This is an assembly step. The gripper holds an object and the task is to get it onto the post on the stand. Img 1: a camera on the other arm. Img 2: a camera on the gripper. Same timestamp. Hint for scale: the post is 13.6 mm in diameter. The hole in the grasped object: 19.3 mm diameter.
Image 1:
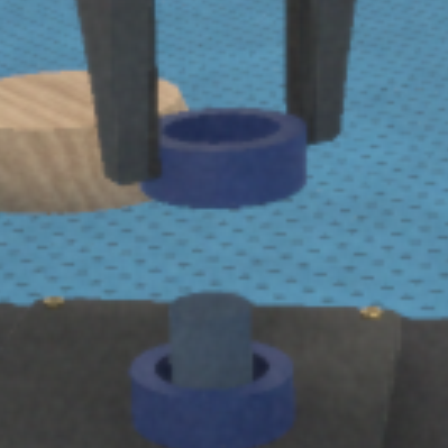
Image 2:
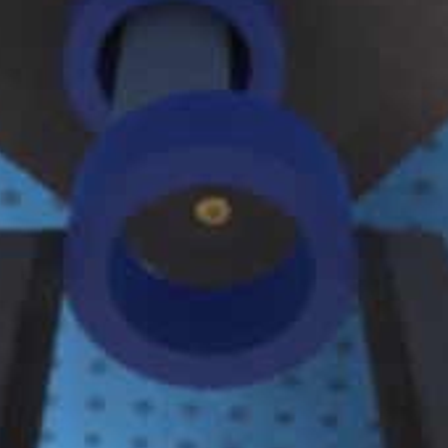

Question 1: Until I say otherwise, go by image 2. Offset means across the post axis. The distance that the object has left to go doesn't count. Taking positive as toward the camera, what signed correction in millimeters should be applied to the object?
-2.2 mm
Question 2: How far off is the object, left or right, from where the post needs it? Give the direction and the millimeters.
4.4 mm right
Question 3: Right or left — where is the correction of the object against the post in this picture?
Left
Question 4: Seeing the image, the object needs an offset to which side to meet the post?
The left
